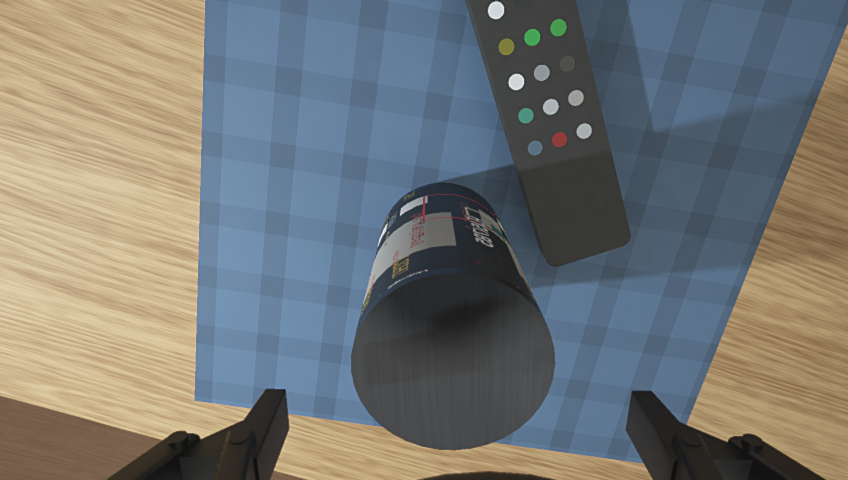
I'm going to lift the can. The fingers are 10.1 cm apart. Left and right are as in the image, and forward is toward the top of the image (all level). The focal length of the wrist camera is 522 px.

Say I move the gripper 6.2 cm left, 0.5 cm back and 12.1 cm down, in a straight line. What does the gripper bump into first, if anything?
The can
